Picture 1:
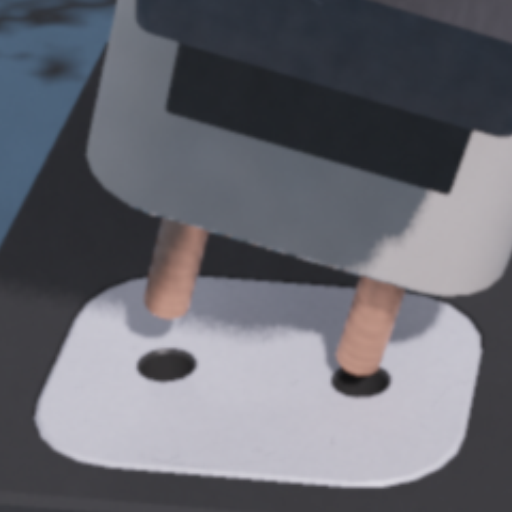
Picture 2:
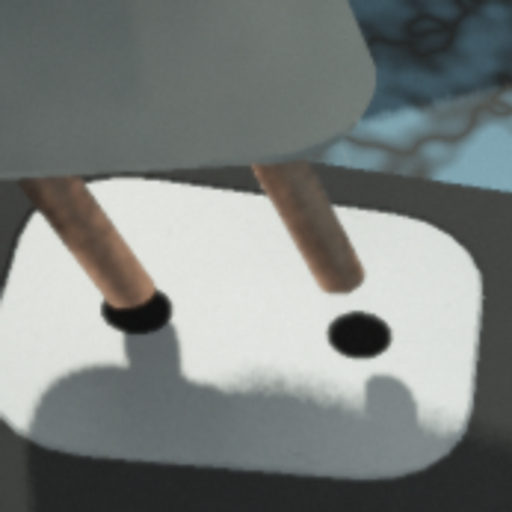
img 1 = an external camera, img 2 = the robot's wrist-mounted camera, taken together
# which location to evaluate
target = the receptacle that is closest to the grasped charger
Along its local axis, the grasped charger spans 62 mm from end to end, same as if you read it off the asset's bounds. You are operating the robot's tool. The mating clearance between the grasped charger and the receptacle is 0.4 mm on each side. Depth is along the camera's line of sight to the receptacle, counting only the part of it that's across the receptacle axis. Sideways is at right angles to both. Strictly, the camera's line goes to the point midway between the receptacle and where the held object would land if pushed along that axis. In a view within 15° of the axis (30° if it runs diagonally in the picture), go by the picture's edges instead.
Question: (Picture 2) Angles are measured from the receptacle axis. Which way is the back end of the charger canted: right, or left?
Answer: It's canted left.

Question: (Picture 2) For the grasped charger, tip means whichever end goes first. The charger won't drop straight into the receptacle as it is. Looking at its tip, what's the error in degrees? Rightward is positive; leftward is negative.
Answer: +10.9°

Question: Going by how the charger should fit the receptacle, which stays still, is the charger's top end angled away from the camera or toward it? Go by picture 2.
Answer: The top end is angled 12.9 degrees away from the camera.

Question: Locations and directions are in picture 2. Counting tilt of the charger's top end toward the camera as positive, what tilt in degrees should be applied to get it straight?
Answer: 12.9°
